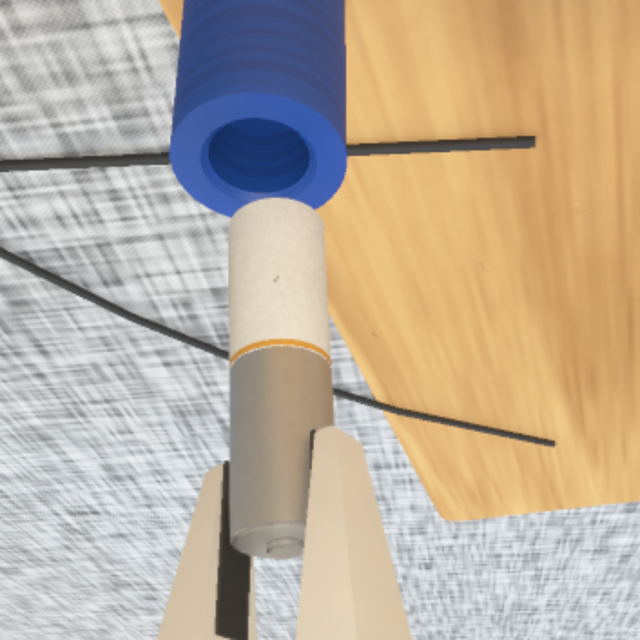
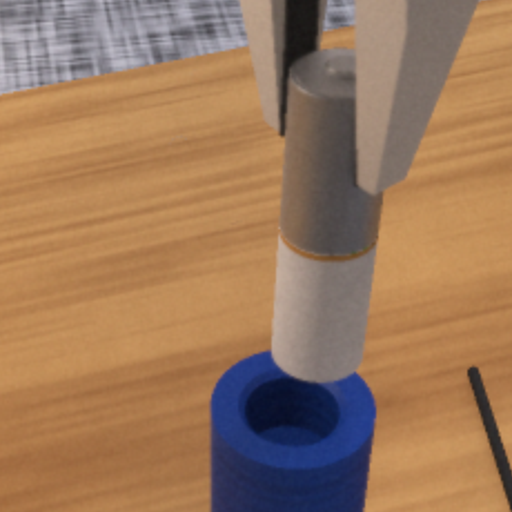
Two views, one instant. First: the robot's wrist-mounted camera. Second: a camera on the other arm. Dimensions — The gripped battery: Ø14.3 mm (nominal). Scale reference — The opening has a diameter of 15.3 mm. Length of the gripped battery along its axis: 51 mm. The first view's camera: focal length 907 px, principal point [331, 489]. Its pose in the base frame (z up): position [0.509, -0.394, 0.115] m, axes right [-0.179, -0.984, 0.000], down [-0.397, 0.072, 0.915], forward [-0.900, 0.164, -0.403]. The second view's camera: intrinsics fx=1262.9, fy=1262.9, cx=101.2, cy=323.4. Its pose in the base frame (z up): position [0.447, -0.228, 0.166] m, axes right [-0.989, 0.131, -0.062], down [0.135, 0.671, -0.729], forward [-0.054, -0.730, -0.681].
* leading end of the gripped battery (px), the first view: [276, 228]
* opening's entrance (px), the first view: [258, 163]
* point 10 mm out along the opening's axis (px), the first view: [256, 215]
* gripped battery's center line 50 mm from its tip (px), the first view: [285, 543]
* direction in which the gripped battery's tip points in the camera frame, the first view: [-0.05, -0.92, 0.38]
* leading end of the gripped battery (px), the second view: [316, 353]
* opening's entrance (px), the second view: [292, 406]
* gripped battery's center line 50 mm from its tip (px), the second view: [343, 72]
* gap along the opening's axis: 9.2 mm
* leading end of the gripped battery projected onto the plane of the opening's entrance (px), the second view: [313, 393]
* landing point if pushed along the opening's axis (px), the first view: [278, 180]
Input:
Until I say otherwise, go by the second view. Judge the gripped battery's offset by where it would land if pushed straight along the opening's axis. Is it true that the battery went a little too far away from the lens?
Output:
Yes
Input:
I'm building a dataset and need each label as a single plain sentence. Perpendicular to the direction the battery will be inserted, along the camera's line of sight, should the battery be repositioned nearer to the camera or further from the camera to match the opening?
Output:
It should be repositioned nearer to the camera.
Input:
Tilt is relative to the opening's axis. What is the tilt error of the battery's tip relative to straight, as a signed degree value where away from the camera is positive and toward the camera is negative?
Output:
-3°
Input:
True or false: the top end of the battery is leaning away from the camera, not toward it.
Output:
True
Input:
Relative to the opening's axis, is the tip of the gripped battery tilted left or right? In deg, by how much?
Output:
left, 1 degree
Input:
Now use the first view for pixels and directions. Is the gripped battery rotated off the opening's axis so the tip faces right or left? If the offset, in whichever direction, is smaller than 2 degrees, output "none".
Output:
left
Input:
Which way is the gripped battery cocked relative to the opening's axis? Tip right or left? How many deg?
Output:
left, 3 degrees
